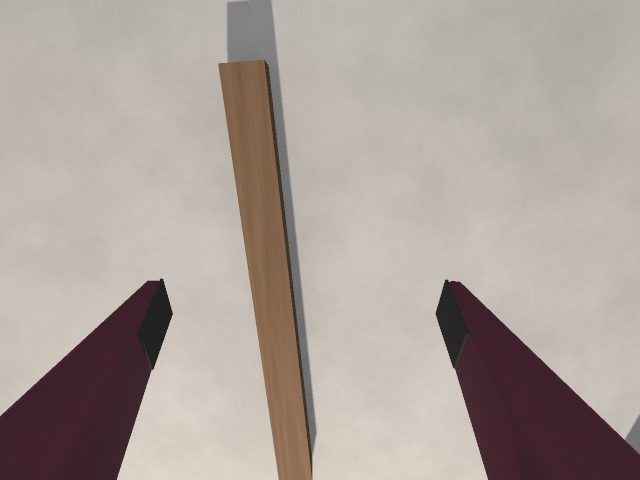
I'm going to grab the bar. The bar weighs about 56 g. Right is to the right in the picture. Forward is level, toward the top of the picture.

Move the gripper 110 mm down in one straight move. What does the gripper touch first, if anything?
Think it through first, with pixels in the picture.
Path of the gripper's tip: (305, 296) to (306, 212)
Height above the table: 91 mm to -19 mm
After 89 mm, a finger hits the table at (225, 233).
Answer: The table
